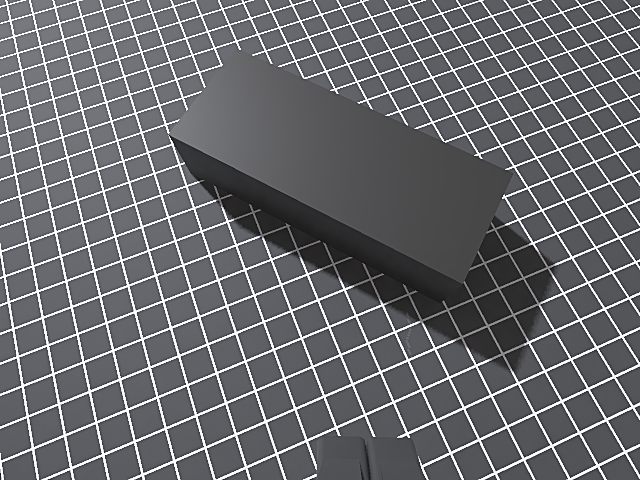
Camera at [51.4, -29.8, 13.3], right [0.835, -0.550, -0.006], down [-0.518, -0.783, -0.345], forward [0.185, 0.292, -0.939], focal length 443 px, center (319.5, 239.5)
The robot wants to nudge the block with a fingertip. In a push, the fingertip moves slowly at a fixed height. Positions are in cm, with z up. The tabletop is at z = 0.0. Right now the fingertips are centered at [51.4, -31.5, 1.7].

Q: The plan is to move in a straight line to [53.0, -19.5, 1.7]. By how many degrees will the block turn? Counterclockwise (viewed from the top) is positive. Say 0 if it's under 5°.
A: -23

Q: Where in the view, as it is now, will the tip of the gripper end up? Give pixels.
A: [187, 86]
